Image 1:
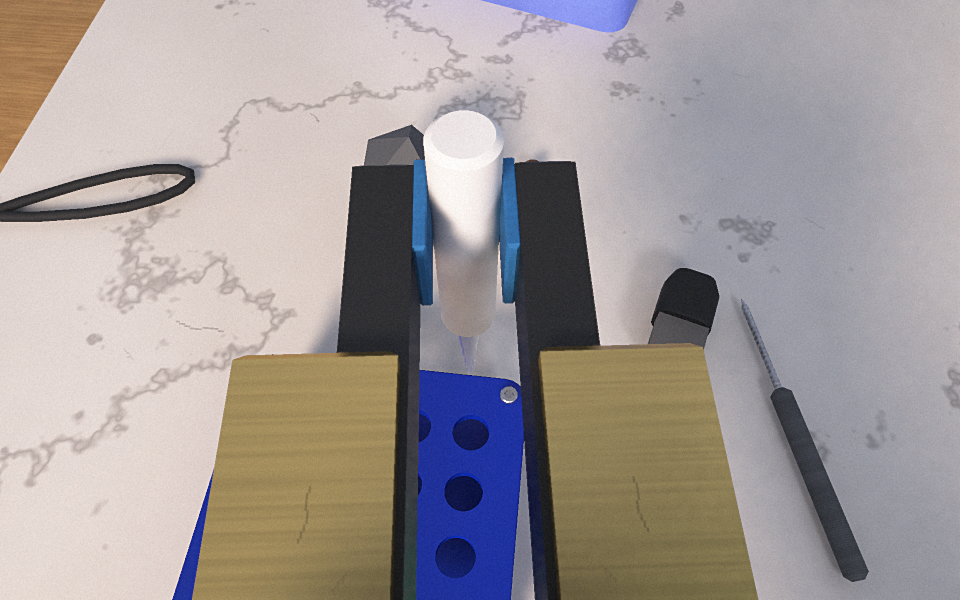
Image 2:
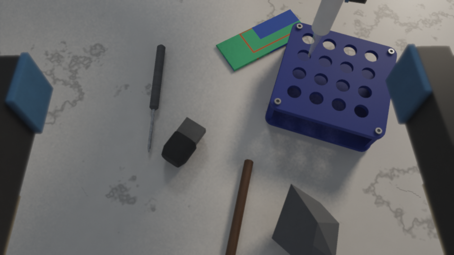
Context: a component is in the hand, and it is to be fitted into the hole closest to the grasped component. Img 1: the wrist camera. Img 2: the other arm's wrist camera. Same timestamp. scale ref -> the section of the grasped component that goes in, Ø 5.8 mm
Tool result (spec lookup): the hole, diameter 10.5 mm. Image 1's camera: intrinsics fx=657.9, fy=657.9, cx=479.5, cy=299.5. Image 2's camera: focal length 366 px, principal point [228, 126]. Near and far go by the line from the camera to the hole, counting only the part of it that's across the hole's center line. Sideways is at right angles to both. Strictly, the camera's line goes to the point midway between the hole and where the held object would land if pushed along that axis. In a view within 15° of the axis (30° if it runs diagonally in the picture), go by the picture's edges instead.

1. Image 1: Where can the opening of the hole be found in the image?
[470, 432]

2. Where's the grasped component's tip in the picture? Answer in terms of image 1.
[469, 370]

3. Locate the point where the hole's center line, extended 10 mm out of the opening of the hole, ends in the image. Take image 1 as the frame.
[470, 420]

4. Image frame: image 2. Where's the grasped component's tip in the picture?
[308, 56]

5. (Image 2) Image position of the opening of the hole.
[294, 91]

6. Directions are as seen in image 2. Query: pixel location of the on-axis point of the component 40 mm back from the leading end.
[327, 12]

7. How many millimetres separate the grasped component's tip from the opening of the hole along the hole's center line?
44.7 mm

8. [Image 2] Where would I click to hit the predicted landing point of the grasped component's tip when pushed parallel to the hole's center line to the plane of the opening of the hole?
[294, 90]

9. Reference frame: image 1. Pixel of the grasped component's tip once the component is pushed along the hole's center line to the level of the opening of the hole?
[471, 434]

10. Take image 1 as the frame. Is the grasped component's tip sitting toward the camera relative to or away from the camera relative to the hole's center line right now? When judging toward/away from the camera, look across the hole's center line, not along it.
Toward

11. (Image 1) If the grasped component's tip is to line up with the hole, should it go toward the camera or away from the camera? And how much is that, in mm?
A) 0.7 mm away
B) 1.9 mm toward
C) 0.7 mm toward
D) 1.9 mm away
A

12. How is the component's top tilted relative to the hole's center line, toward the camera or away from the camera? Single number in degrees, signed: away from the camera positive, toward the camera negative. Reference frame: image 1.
0

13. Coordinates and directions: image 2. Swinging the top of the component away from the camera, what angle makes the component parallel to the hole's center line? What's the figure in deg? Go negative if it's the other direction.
0
